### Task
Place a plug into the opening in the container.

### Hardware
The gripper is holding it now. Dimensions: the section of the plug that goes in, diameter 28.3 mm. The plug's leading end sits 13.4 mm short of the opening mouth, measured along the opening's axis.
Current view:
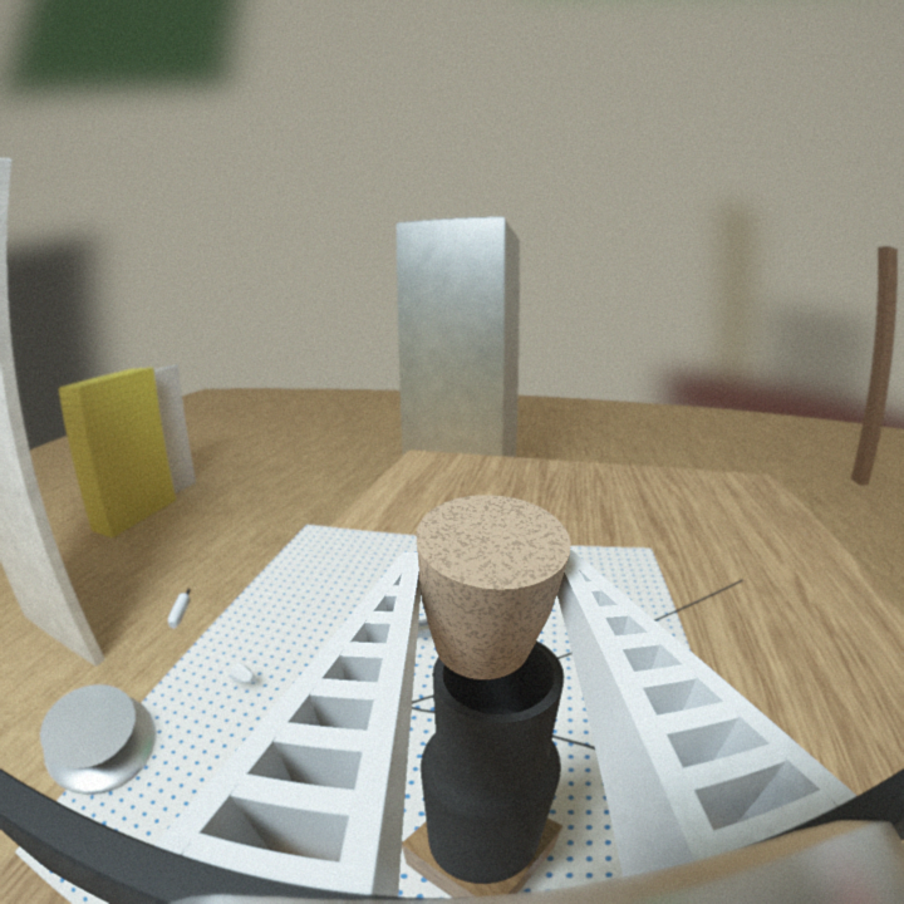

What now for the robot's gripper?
Swing the plug's top 3 deg left and 8 deg farther from the camera, pivoting on its bottom. Shift the plug 4.4 mm right and 2.7 mm farther from the camera. Then slide it straight in.

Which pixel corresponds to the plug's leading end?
[482, 641]

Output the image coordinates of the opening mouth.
[498, 672]

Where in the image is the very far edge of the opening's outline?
[499, 637]

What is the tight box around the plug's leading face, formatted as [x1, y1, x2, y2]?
[434, 607, 529, 679]

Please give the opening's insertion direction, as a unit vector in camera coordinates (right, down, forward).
[0.01, 0.95, 0.31]

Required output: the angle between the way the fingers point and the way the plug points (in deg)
82 deg

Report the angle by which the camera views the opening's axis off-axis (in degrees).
44 deg

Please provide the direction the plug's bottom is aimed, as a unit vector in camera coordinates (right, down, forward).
[-0.03, 0.89, 0.45]

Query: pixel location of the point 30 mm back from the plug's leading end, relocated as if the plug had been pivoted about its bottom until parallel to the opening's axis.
[485, 529]

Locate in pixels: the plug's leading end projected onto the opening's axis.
[501, 634]

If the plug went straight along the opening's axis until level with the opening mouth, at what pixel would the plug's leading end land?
[480, 679]
